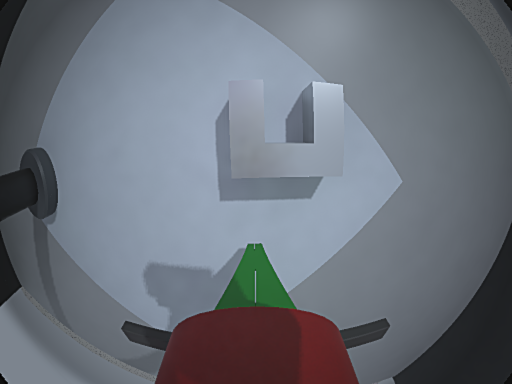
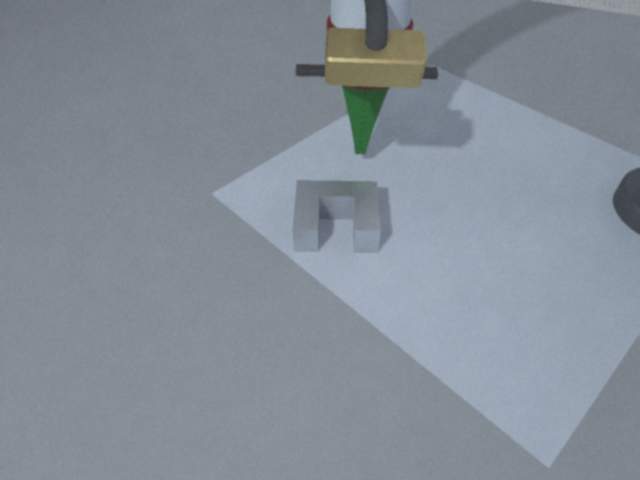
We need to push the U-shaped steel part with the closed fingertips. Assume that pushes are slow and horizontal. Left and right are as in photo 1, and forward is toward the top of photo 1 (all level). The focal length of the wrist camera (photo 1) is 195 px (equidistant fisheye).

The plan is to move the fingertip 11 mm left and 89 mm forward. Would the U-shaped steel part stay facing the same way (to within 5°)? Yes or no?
No

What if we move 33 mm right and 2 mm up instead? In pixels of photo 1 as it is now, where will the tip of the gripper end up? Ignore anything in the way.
(299, 246)

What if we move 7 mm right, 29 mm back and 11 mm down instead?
(263, 268)

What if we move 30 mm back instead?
(254, 276)

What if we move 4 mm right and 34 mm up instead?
(262, 275)

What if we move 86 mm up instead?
(256, 353)

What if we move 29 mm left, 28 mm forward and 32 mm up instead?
(201, 233)
